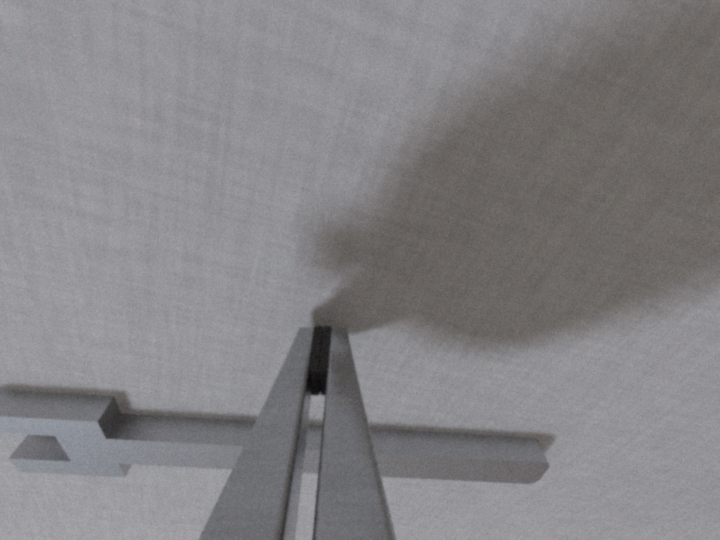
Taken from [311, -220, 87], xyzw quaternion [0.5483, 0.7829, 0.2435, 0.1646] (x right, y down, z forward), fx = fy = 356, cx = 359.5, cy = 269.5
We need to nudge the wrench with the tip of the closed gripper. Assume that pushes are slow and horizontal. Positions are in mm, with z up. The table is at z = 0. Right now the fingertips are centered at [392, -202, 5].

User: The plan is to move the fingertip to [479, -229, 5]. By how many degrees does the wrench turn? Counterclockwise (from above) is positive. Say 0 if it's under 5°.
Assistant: 11
